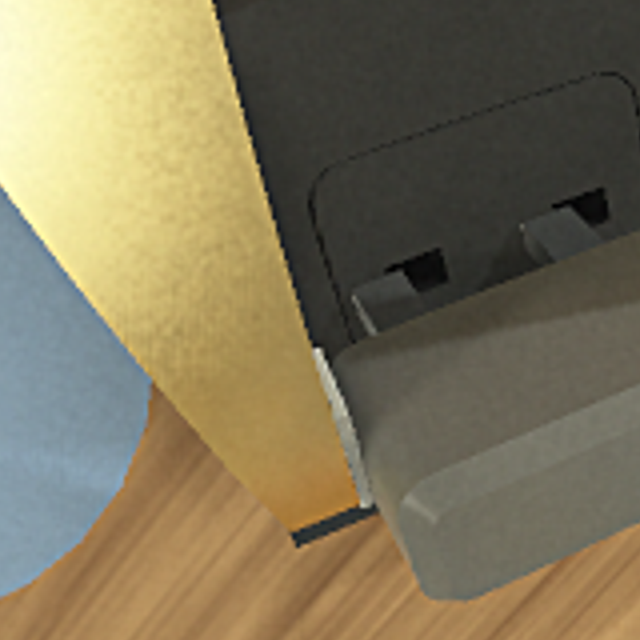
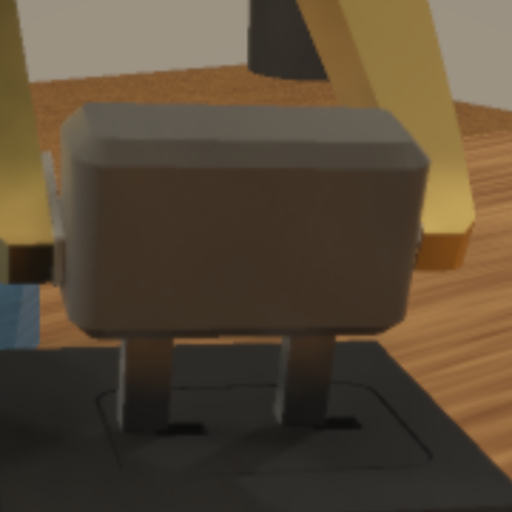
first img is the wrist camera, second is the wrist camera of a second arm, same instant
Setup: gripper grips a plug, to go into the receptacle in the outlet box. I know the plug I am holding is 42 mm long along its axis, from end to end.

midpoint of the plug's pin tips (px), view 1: (463, 257)

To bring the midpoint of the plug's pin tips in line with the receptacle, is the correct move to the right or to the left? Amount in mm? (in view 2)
right, 5.1 mm

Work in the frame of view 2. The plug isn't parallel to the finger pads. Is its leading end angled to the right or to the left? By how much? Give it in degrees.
left, 1 degree
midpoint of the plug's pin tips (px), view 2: (221, 423)

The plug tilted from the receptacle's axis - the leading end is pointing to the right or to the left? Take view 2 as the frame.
left

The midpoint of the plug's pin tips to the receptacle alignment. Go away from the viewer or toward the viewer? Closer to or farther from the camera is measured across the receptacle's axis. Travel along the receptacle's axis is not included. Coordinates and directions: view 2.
away
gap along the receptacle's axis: 0.5 mm
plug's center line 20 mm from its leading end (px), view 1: (534, 348)
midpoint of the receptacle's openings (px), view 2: (258, 426)

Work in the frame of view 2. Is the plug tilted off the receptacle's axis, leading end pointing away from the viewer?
yes
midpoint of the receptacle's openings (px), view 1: (501, 242)

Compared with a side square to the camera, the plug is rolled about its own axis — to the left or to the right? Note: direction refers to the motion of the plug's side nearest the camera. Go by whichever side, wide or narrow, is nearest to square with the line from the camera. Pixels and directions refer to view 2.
right
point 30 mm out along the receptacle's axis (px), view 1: (612, 346)
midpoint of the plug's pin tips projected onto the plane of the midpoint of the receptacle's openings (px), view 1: (462, 256)
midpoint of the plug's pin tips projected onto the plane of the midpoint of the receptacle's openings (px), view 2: (221, 427)
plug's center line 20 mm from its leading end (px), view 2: (233, 289)
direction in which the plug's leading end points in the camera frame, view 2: [-0.09, 0.83, 0.55]

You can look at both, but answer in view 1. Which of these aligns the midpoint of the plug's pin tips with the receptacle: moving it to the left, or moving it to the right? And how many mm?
right, 5.1 mm
